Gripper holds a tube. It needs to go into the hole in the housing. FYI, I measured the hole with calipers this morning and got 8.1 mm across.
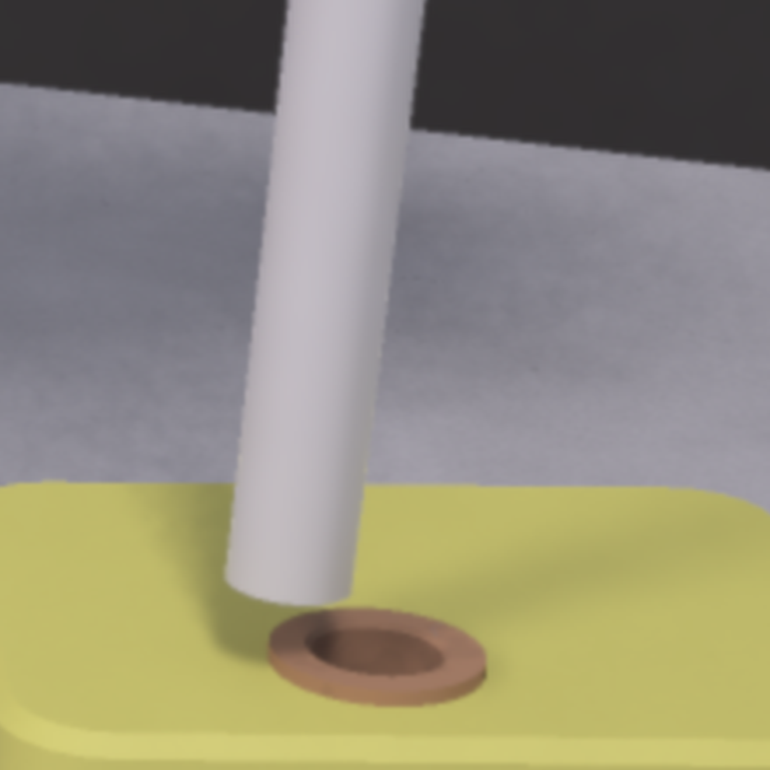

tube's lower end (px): (288, 583)
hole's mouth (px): (377, 647)
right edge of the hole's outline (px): (444, 653)
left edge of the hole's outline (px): (310, 642)
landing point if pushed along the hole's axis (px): (284, 643)
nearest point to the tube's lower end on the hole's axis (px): (382, 587)
